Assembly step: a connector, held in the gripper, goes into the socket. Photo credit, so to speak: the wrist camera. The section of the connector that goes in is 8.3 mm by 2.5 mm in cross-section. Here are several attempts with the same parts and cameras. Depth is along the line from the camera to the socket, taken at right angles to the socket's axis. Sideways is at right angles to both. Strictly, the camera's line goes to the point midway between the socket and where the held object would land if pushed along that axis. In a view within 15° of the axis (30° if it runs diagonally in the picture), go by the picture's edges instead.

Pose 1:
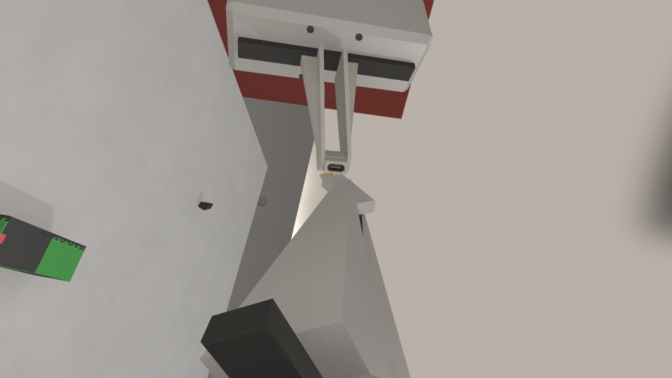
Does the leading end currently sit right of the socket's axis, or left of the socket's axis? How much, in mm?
Left, 6.9 mm
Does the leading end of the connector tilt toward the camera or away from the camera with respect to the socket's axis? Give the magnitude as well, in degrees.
Toward, 12°
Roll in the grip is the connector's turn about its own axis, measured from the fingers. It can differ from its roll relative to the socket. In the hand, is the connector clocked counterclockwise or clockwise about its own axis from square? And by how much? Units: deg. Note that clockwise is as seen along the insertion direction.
Clockwise, 25°
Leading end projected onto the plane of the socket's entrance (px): [324, 170]

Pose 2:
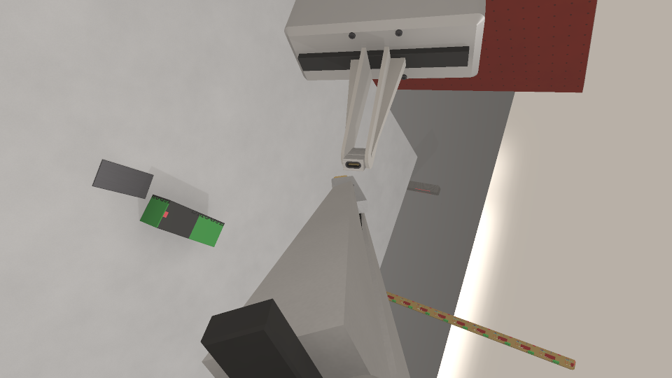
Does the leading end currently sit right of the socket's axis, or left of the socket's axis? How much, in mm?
Left, 0.3 mm
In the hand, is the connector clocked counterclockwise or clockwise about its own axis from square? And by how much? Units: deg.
Clockwise, 18°
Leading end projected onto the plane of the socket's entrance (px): [352, 162]

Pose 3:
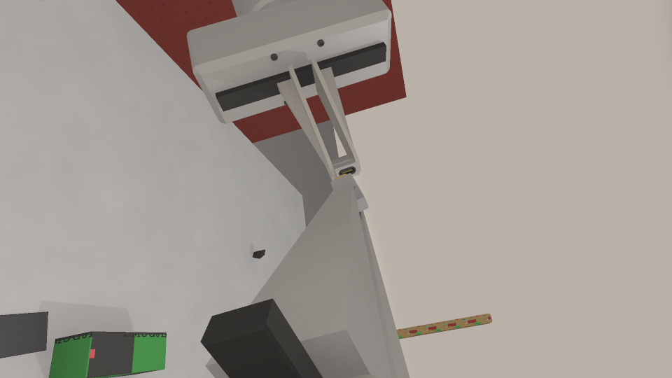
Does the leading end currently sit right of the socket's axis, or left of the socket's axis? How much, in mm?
Left, 5.0 mm
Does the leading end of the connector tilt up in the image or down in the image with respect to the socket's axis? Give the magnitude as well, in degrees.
Up, 6°
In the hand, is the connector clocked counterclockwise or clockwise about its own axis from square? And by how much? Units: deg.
0°
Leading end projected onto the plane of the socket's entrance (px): [339, 175]

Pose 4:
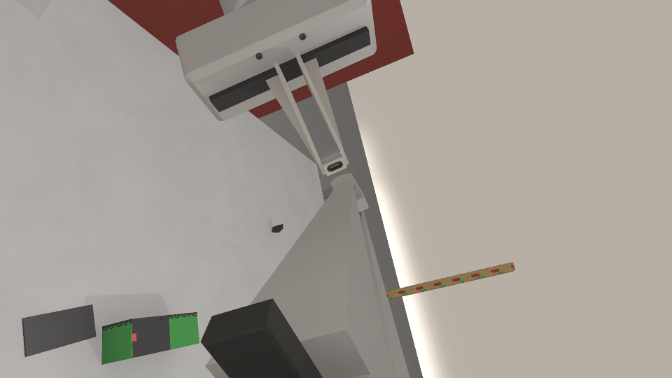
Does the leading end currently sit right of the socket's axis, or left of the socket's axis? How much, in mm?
0.0 mm
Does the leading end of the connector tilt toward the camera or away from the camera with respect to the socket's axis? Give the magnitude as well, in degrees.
0°
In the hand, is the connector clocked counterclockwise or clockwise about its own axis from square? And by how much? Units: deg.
0°
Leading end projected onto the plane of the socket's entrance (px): [335, 166]

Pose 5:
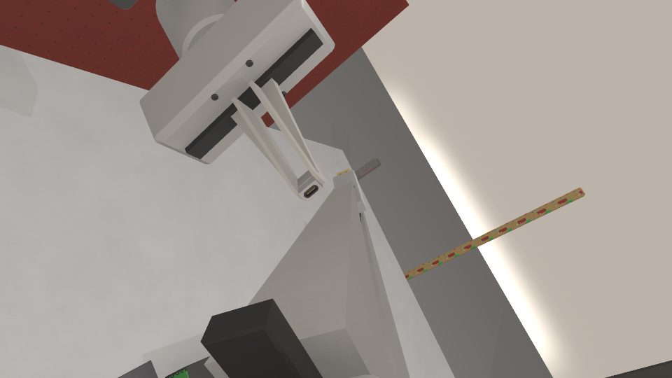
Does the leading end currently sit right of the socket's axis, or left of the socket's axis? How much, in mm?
Right, 21.3 mm
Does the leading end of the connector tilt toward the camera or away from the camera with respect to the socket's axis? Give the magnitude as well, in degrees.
Toward, 3°
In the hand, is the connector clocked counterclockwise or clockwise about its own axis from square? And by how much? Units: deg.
0°
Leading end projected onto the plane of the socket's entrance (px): [341, 167]

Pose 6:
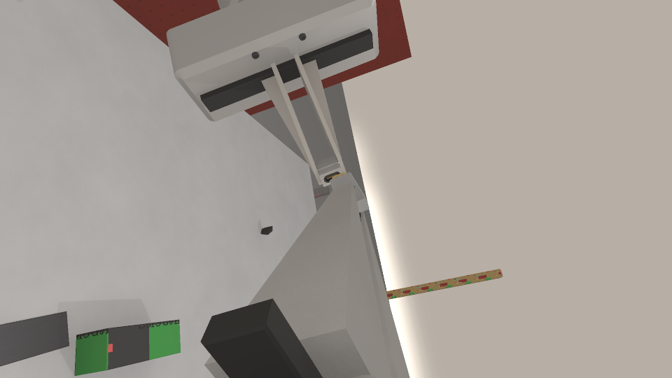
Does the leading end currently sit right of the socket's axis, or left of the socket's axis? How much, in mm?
Right, 3.8 mm
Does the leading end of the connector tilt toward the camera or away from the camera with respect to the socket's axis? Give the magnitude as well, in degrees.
Toward, 2°
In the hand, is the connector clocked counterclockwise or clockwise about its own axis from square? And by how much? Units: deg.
Clockwise, 3°
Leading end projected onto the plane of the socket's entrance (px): [337, 172]

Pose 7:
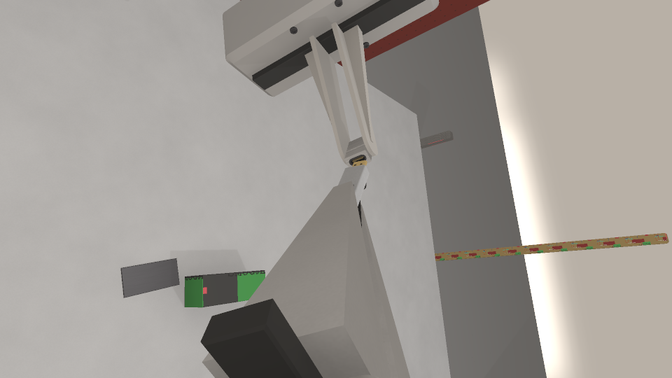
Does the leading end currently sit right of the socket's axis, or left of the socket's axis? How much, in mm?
Right, 1.8 mm
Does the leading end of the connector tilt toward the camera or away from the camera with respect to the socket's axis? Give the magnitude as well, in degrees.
Toward, 12°
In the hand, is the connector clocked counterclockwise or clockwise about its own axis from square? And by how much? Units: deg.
Clockwise, 2°
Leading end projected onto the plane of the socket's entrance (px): [361, 159]

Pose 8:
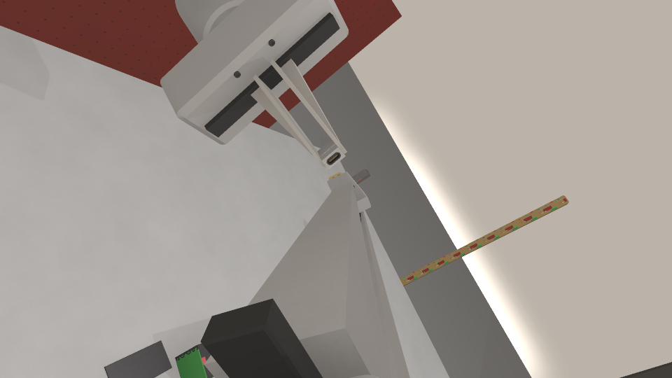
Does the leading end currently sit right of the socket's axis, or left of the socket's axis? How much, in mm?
Left, 4.2 mm
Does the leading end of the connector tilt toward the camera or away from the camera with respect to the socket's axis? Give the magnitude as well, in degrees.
Toward, 4°
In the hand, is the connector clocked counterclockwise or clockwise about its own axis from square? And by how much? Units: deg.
0°
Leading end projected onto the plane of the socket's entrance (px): [328, 162]
